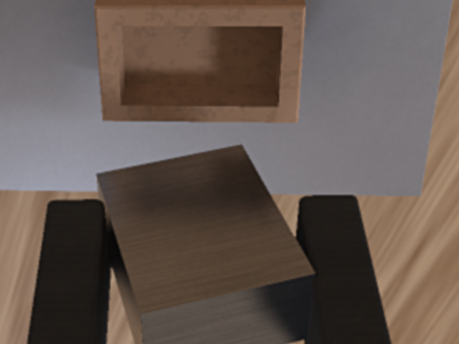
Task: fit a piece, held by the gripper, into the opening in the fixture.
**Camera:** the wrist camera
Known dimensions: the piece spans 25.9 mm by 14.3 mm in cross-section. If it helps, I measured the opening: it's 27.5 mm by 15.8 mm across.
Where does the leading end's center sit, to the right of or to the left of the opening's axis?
Left
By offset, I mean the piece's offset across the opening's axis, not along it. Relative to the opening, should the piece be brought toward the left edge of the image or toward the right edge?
It should be brought toward the right edge.
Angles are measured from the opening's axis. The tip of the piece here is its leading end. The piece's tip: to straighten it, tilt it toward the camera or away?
Away, by 2.0°.
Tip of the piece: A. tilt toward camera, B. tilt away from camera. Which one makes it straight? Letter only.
B
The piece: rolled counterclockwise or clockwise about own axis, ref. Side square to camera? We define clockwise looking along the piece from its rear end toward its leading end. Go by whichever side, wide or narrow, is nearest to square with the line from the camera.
Clockwise
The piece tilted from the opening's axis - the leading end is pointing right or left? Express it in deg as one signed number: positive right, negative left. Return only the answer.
-18.2
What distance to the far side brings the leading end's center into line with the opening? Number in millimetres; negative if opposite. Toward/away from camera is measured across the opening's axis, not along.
-21.3
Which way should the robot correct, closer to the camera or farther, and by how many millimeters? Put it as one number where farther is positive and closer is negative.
-21.3 mm
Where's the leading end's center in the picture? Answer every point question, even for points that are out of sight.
(171, 189)
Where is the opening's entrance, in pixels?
(199, 67)
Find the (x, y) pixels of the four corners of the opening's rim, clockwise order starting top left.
(116, 26), (282, 26), (278, 107), (121, 105)
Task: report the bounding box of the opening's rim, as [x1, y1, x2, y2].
[116, 26, 282, 107]
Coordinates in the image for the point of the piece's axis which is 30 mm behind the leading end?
(227, 321)
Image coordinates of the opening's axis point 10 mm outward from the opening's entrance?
(198, 99)
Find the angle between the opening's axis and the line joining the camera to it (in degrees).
30.5 degrees
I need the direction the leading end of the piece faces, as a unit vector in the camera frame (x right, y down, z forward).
[-0.25, -0.52, 0.82]
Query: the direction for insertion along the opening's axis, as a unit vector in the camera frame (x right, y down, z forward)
[0.06, -0.50, 0.86]
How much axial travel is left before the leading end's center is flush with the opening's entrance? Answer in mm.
6.8 mm
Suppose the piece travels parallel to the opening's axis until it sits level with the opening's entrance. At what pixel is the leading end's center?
(172, 166)
